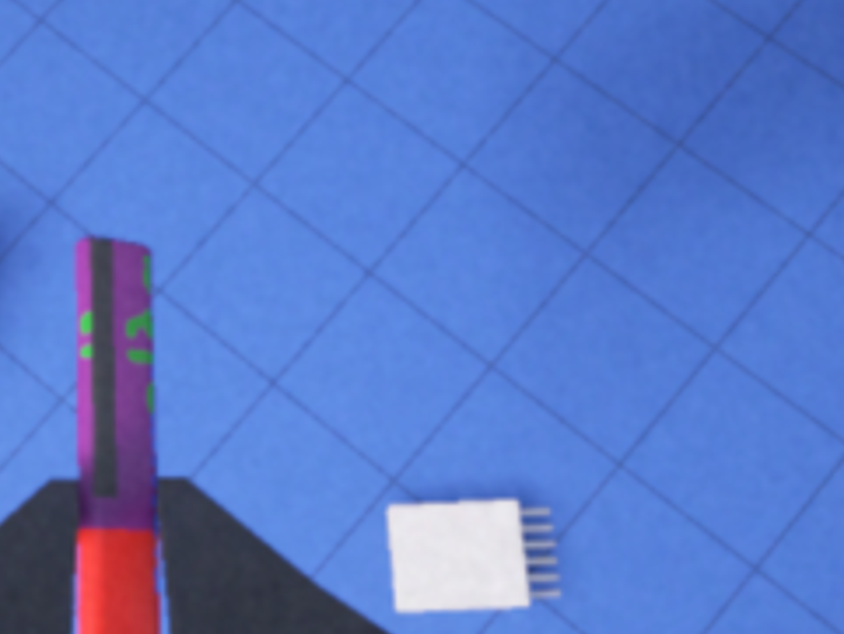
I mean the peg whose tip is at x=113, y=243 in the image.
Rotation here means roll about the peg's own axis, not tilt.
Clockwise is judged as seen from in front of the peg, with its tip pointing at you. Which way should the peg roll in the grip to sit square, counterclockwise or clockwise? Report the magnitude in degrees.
28.5 deg clockwise

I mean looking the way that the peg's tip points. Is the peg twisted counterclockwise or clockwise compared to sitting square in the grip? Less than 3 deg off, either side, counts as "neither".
clockwise
